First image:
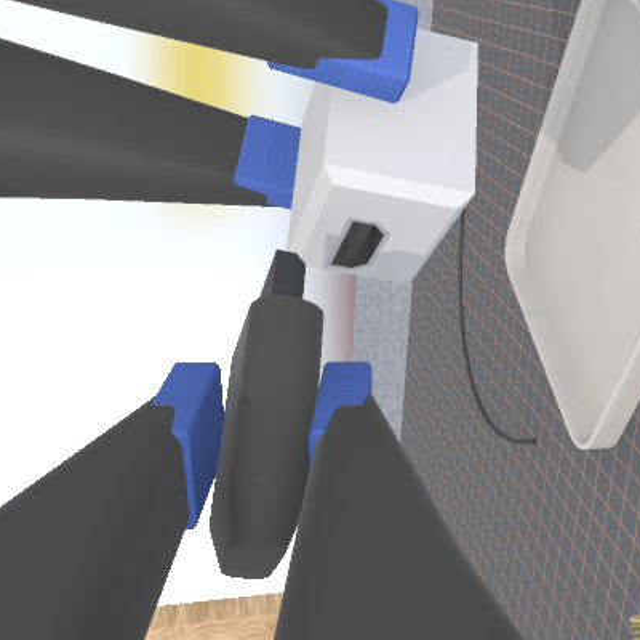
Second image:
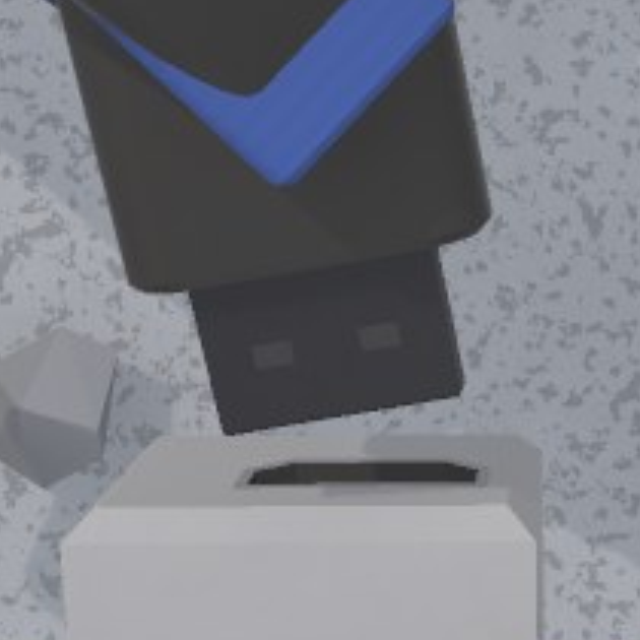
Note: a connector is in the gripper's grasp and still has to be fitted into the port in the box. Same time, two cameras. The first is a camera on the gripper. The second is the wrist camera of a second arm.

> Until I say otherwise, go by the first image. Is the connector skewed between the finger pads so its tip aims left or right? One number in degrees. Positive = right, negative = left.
0
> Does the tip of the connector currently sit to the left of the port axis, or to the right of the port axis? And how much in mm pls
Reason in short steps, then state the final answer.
Tip at [282, 279], port at [358, 246]
Gap along the axis ≈ 7.0 mm
Pushed straight in, it lands at [287, 235]
Its miss has a component of 71.4 px left
Scale that way ≈ 7.0 px/mm
Offset = 71.4 / 7.0 = 10.2 mm
Final answer: 10.2 mm left
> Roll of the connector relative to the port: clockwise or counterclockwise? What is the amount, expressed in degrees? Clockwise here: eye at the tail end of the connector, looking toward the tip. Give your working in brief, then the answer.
Across its tip, its midline runs from [266, 276] to [298, 282]
Matched to the port, that would run from [266, 277] to [298, 282]
So it's rolled about 1° clockwise
Final answer: 1° clockwise
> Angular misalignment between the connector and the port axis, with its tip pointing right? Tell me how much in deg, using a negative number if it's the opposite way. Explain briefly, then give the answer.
Tip at [282, 279]
30 mm back along its center line: [260, 486]
If it were straight, that would be at [255, 498]
The difference has a component of 5.5 px right
At about 8.29 px/mm, that's 5.5 / 8.29 = 0.7 mm
Its tail end leans asin(0.7 / 30) = 1° that way, so its tip points left
Final answer: -1
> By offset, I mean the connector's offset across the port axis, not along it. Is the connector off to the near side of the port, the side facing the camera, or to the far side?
near
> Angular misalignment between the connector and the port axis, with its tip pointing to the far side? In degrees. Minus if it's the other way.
+10
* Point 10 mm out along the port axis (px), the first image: [353, 310]
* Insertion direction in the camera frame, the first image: [0.05, -0.89, 0.45]
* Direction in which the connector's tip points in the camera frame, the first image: [0.00, -0.81, 0.59]
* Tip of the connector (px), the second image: [348, 407]
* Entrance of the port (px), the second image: [365, 473]
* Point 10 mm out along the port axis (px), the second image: [360, 322]
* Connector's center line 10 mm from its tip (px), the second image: [311, 240]
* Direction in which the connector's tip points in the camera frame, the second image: [0.17, 0.95, 0.26]
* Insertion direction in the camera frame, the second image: [0.00, 0.97, 0.25]
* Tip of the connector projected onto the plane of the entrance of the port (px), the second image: [353, 521]
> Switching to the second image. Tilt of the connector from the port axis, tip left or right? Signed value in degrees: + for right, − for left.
+10
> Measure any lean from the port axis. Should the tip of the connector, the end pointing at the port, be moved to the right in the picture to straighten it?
No
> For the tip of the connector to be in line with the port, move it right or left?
Right
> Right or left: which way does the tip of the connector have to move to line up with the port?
Right
